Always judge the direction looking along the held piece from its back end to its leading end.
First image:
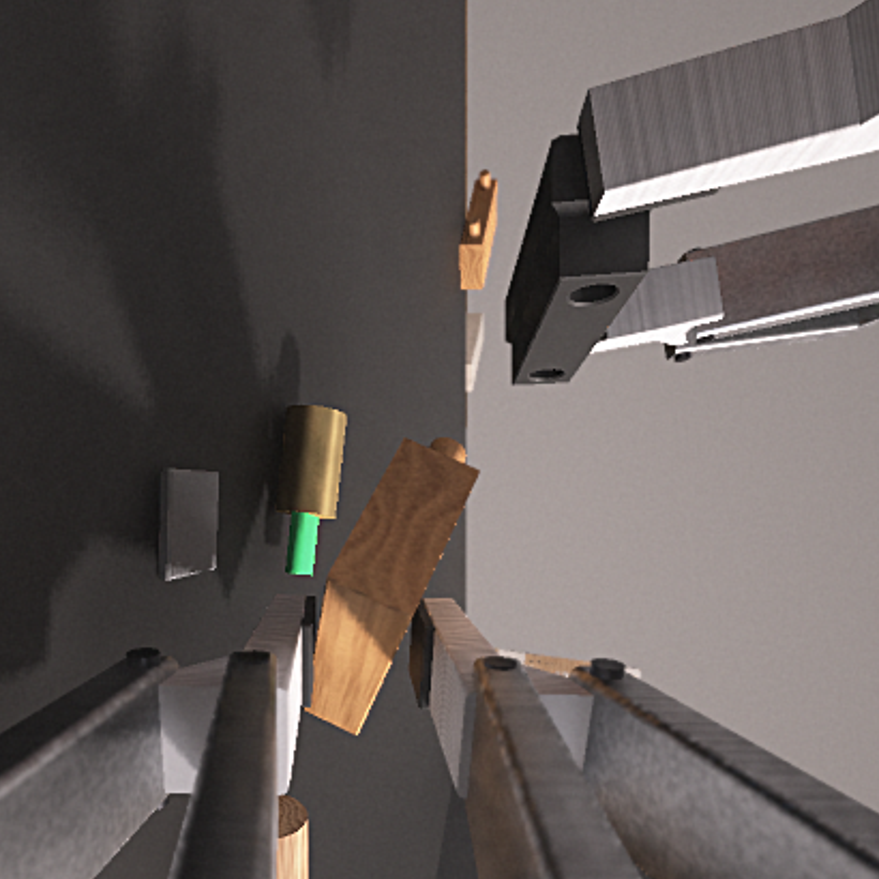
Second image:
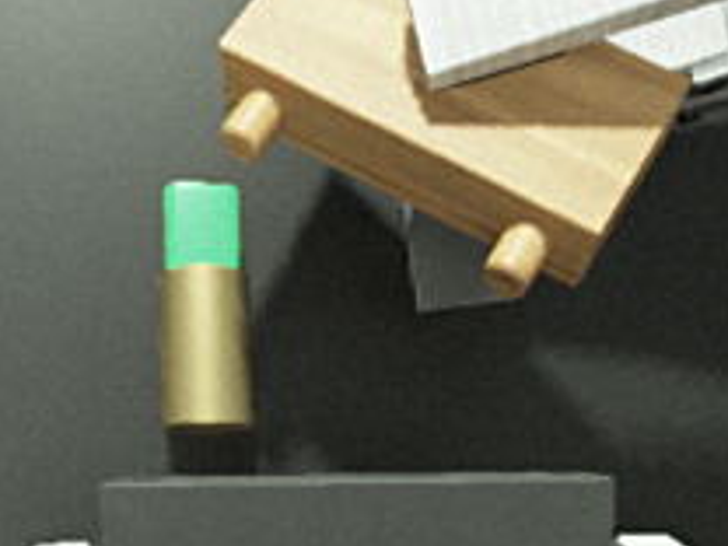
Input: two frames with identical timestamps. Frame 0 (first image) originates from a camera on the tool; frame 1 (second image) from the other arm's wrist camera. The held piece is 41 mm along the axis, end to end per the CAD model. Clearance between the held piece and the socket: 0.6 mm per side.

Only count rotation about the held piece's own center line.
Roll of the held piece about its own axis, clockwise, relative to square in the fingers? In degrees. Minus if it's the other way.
6
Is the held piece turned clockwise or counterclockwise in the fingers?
clockwise
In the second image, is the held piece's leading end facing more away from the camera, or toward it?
toward
